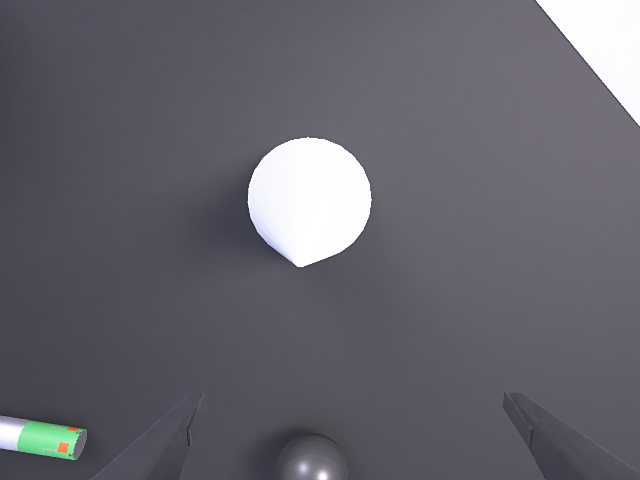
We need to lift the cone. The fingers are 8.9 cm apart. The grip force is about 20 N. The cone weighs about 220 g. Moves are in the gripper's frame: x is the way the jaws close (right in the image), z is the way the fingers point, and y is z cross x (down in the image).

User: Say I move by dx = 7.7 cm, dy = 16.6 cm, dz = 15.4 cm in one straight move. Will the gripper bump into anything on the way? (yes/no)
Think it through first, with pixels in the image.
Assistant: Path of the gripper's tip: (354, 398) to (443, 477)
Height above the table: 17.7 cm to 2.3 cm
Nothing is in the way.
Answer: no
